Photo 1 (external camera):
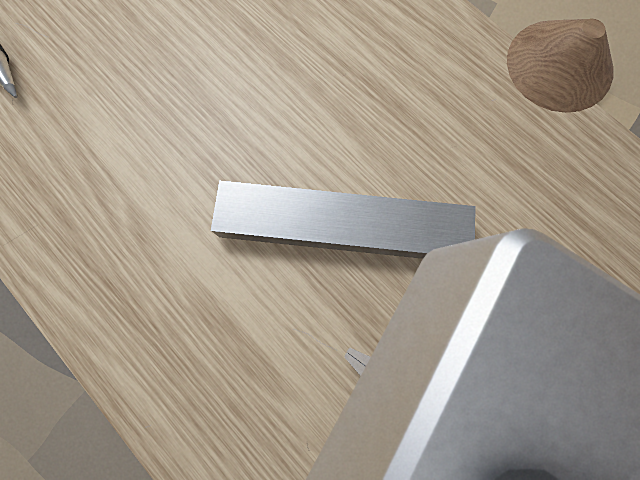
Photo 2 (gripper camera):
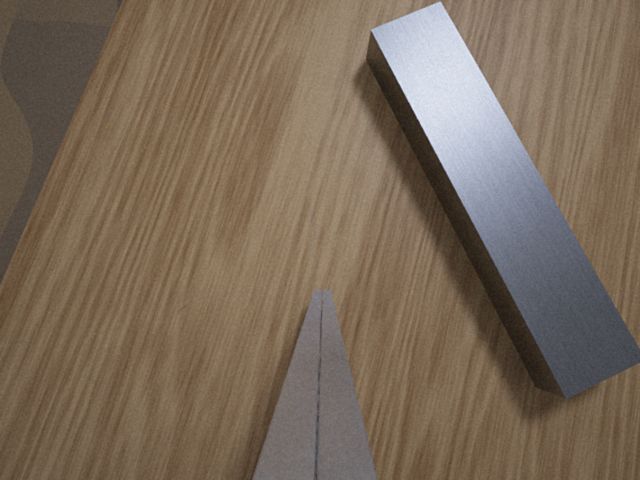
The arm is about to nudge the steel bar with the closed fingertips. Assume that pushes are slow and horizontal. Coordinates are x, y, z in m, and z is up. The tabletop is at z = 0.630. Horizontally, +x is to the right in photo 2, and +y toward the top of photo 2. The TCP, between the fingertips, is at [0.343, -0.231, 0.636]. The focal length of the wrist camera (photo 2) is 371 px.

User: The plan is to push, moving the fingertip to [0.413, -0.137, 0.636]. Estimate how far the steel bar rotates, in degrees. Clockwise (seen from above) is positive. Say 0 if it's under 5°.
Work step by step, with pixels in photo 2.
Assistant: The push goes from [321, 299] to [506, 46].
In photo 2, it goes mostly up.
The center of mass is at [486, 189].
The push's line passes left of the center of mass.
Pushing up, left of the center of mass, turns it clockwise.
Answer: 34
